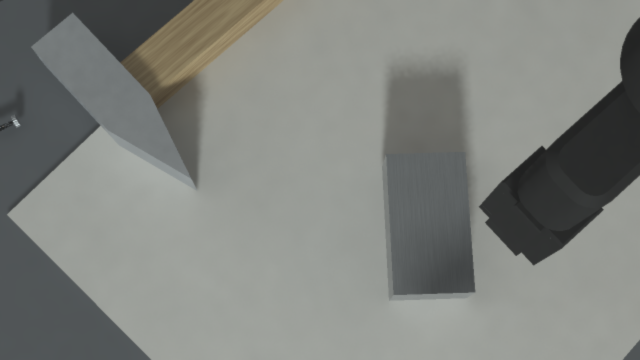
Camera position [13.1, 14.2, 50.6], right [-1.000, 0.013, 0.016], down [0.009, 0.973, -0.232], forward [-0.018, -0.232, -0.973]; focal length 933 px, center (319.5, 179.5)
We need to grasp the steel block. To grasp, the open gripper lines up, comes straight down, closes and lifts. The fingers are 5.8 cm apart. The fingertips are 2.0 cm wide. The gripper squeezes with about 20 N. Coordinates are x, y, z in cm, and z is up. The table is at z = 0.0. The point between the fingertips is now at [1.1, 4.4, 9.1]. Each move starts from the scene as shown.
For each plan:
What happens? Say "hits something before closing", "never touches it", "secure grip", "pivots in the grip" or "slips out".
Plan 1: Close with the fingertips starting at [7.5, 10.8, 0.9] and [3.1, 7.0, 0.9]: slips out
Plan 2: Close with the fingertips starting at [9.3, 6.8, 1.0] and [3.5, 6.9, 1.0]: secure grip
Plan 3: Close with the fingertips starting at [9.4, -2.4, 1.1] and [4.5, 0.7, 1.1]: hits something before closing
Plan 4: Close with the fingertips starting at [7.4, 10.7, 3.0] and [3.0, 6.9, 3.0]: never touches it
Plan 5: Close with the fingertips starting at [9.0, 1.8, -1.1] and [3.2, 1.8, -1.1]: hits something before closing
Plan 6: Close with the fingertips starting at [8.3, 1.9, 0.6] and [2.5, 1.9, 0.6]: hits something before closing
